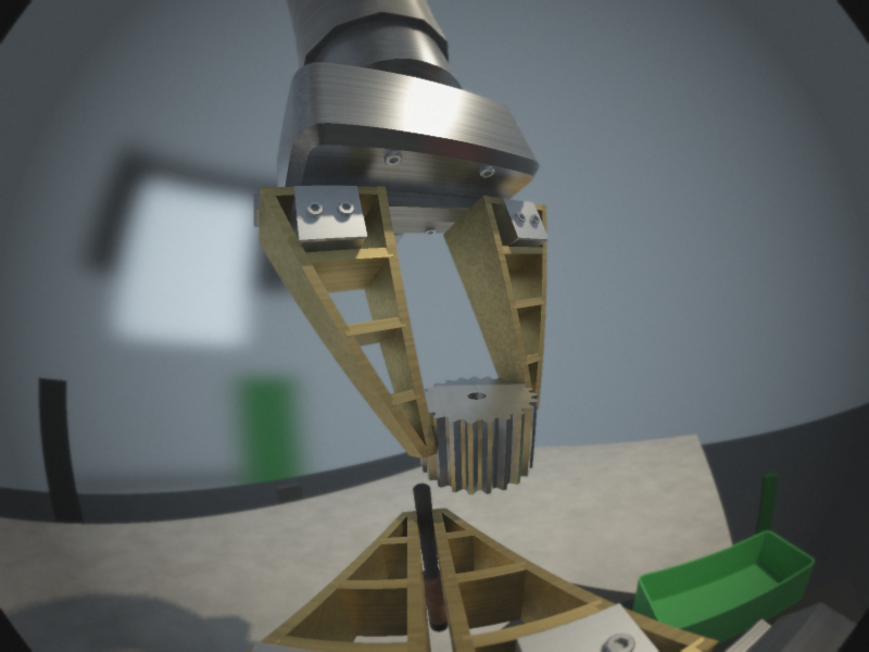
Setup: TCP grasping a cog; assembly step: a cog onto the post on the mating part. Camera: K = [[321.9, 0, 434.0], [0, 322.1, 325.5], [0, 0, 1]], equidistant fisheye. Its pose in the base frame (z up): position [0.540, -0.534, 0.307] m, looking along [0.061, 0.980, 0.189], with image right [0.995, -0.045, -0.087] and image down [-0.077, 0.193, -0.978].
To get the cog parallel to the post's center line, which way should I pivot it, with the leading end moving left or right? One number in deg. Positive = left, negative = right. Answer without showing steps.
-1
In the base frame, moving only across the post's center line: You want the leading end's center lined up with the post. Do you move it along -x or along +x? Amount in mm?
18.3 mm -x
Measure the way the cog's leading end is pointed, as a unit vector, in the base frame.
[-0.01, 0.35, -0.94]
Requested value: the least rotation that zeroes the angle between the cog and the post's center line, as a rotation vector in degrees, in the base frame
[0, -1, 0]
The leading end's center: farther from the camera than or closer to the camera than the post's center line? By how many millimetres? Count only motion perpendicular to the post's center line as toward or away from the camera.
12.1 mm farther
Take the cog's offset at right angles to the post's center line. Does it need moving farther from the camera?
No.
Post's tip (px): (421, 487)
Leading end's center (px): (477, 460)
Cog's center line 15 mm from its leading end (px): (477, 419)
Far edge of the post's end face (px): (421, 483)
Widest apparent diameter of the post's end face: 14 px
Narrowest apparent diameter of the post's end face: 8 px
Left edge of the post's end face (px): (414, 487)
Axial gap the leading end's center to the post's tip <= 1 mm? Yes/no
Yes
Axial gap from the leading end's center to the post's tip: 0.4 mm
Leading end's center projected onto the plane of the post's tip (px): (477, 461)
